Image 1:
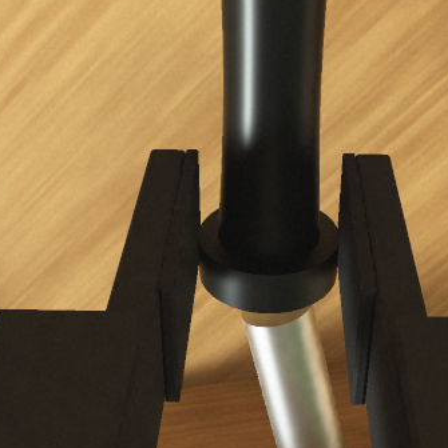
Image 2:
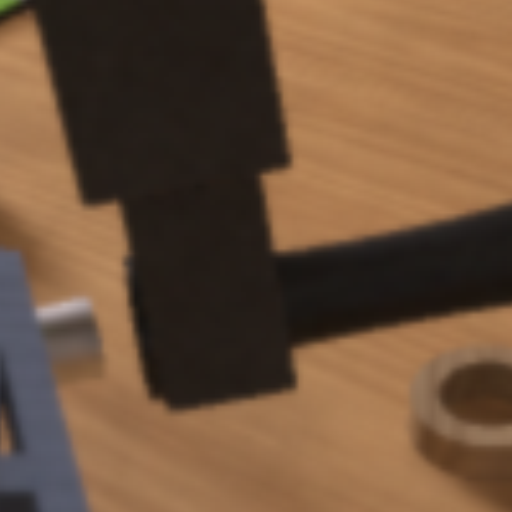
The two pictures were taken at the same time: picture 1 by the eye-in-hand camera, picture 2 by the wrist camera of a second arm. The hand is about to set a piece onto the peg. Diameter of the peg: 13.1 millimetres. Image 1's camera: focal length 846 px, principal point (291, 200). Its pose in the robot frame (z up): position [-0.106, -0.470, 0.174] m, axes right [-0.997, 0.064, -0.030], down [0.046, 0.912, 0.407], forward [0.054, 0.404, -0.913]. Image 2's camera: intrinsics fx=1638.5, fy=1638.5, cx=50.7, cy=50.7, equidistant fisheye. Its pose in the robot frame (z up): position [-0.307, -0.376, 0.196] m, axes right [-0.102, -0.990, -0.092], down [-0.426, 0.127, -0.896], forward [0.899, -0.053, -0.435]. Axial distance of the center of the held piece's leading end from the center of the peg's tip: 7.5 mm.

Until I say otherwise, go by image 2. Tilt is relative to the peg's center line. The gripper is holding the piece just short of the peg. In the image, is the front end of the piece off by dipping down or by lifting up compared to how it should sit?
up
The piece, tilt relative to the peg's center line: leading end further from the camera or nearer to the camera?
Further
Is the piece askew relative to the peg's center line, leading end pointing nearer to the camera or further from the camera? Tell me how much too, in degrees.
Further, 15°
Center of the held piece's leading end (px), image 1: (268, 271)
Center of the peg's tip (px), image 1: (276, 307)
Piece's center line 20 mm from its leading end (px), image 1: (270, 174)
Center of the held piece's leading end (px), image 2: (138, 328)
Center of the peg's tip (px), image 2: (93, 337)
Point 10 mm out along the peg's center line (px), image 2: (153, 324)
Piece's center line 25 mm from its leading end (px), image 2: (291, 299)
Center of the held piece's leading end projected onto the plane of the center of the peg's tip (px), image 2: (93, 338)
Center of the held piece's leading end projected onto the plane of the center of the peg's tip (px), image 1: (277, 306)
